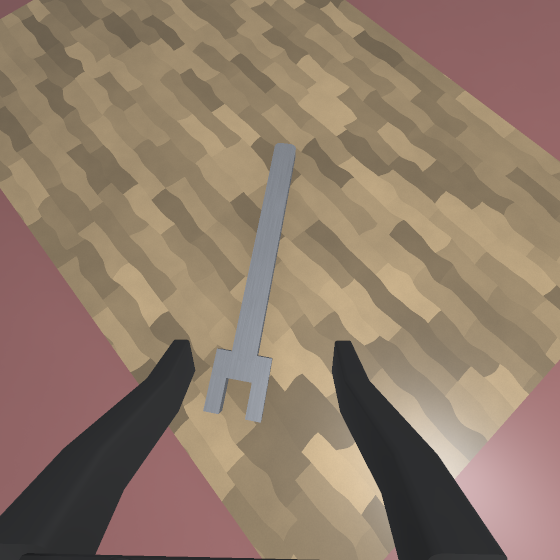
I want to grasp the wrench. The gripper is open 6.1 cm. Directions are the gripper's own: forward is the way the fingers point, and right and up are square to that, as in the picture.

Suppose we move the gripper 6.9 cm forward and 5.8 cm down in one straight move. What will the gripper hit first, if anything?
The wrench

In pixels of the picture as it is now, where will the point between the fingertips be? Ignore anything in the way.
(272, 350)

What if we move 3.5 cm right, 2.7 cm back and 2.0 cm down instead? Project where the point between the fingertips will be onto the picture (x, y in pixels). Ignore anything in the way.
(352, 450)

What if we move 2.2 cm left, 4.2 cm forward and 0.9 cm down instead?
(231, 317)
